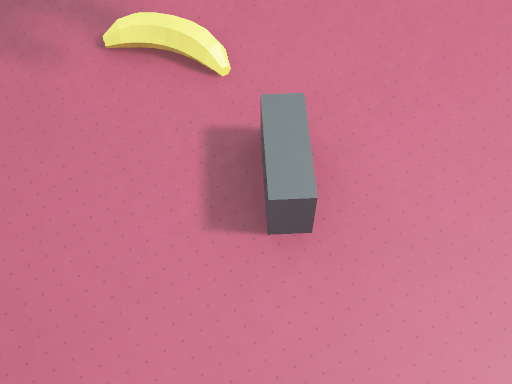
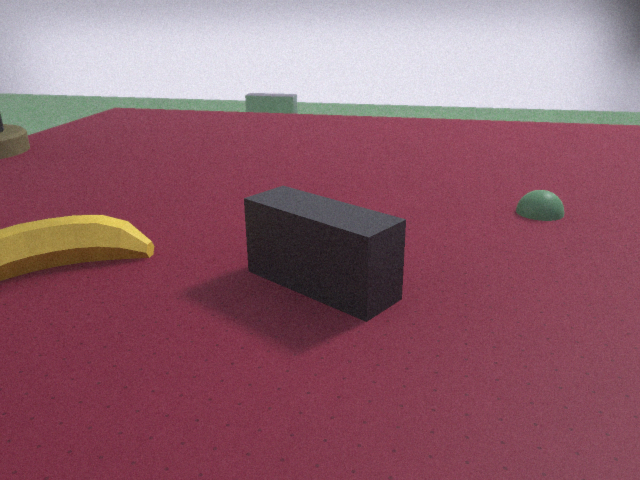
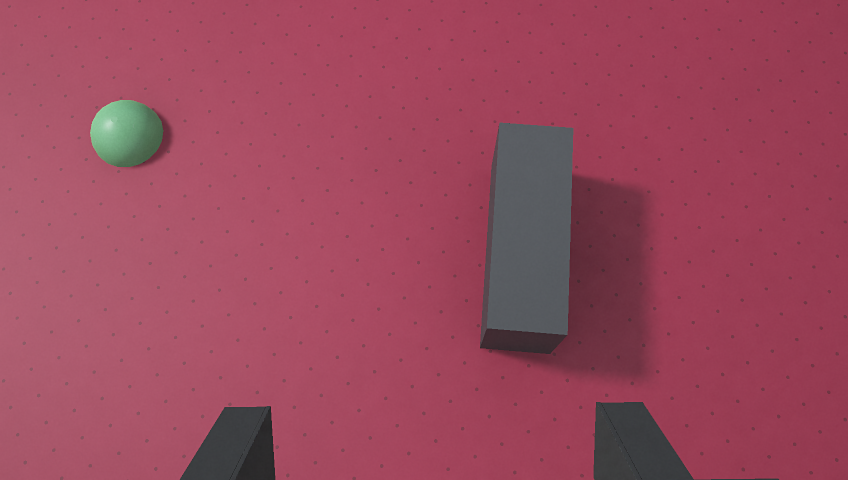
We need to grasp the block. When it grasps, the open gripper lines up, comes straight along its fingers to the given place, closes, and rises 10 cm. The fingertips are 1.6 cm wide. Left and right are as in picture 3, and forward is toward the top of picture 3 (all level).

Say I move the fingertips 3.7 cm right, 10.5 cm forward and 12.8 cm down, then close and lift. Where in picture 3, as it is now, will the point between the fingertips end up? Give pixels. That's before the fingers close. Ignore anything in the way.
(524, 185)

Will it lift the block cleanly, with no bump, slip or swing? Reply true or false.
true

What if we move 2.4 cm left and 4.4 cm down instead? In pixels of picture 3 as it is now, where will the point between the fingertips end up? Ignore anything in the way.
(339, 450)

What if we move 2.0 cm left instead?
(332, 441)

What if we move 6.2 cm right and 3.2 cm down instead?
(701, 448)
